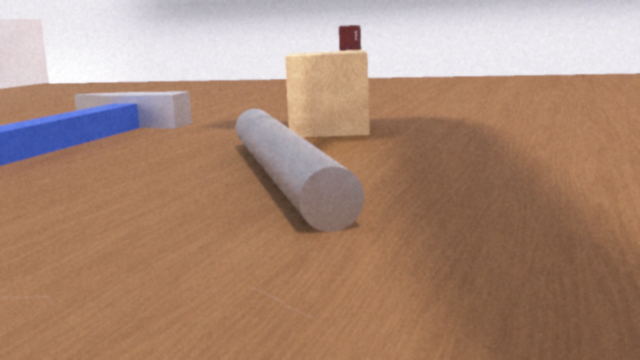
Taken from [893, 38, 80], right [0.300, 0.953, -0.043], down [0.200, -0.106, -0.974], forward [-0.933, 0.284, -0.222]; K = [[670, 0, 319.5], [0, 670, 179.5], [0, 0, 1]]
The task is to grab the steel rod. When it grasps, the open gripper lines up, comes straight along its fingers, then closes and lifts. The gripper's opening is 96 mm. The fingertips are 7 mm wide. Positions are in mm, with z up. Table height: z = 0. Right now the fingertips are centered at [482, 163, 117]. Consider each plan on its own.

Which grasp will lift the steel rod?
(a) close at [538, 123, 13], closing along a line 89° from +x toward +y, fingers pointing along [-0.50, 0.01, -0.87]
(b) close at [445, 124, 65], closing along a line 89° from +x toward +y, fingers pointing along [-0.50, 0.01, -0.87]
(a)

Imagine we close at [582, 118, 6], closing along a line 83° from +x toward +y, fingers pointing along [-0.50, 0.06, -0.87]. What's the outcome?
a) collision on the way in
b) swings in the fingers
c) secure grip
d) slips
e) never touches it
b

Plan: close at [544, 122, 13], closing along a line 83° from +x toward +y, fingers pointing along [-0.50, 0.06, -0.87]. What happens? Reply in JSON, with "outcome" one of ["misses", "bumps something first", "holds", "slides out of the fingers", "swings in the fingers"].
{"outcome": "holds"}

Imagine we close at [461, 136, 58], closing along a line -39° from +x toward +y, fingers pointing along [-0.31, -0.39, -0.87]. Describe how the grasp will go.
The fingers miss it, and close on air.

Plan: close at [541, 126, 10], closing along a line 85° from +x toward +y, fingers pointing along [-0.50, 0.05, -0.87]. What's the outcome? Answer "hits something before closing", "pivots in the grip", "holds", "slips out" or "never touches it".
holds

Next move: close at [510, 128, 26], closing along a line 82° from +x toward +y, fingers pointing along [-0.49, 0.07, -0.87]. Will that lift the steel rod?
No.

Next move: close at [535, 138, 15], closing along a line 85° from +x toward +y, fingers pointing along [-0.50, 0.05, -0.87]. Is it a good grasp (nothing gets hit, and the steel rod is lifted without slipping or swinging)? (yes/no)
yes
